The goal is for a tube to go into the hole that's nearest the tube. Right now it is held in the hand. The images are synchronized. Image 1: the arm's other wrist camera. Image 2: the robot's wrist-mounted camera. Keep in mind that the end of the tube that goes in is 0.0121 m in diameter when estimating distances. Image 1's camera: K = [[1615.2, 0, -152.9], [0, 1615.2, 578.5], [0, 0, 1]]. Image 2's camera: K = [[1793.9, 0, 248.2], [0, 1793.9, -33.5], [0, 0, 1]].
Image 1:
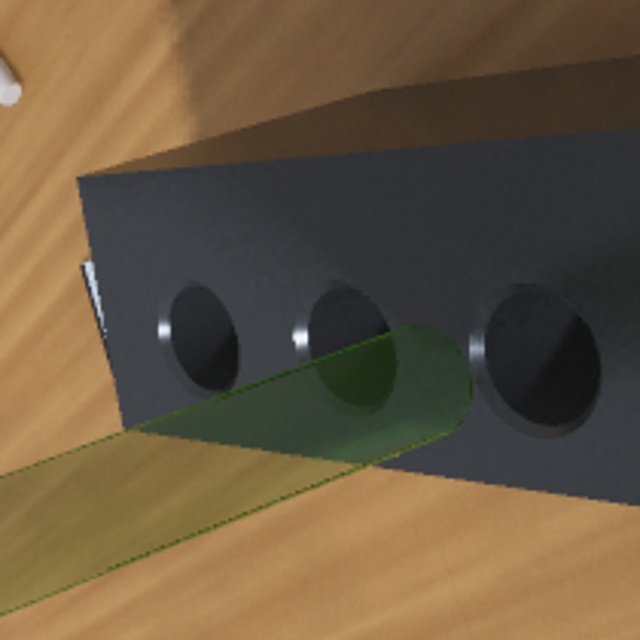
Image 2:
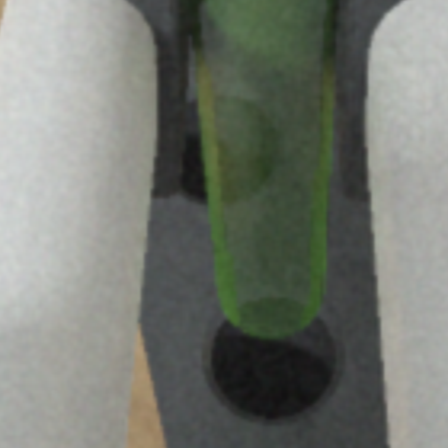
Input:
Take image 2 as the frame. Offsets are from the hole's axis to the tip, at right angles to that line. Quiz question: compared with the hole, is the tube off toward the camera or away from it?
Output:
Away from it
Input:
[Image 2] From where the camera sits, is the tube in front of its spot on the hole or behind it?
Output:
behind
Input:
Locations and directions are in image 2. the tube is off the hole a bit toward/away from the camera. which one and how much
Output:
away, 4 mm
